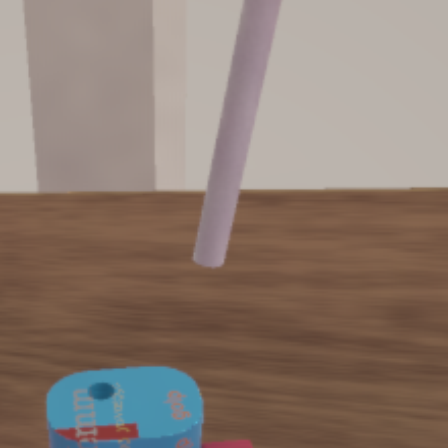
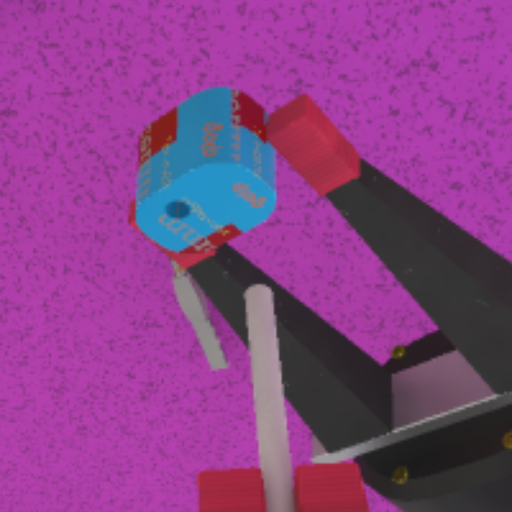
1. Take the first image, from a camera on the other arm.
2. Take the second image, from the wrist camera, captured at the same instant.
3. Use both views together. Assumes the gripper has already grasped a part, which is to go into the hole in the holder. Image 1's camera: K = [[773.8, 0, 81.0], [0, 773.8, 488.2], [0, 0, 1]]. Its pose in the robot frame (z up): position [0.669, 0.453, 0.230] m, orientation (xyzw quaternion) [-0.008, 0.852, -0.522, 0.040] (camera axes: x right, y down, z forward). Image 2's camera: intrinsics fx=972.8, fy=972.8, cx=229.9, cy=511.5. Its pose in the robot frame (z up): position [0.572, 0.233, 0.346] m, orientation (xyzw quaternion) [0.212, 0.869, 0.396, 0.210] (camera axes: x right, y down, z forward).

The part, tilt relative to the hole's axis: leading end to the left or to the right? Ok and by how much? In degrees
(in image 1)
Left, 8°
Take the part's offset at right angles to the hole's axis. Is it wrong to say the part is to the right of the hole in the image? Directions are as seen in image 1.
No
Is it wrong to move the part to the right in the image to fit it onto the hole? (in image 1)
Yes
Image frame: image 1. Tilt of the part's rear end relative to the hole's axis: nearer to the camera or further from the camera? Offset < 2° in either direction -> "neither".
Further
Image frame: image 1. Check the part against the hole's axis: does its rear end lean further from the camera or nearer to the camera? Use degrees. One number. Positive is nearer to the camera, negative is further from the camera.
-7
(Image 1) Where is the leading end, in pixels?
x=208, y=260
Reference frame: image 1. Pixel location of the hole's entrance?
x=101, y=390
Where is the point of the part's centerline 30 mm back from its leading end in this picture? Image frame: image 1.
x=250, y=58
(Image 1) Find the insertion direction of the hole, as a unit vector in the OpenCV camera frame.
[0.05, 0.70, 0.72]
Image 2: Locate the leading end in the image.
x=258, y=294
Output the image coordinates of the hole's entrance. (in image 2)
x=177, y=210
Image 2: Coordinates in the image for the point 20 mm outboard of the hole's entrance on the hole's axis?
x=176, y=290
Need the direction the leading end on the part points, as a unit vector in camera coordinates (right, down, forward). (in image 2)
[-0.06, -0.84, 0.54]
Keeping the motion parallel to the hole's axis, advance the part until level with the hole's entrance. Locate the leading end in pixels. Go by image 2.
x=256, y=176
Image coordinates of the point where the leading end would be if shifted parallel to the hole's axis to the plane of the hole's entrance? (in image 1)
x=198, y=392
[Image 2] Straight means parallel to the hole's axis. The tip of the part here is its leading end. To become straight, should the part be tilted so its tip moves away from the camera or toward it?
It should be tilted so its tip moves toward the camera.
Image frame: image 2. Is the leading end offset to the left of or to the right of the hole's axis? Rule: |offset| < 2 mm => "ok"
Right
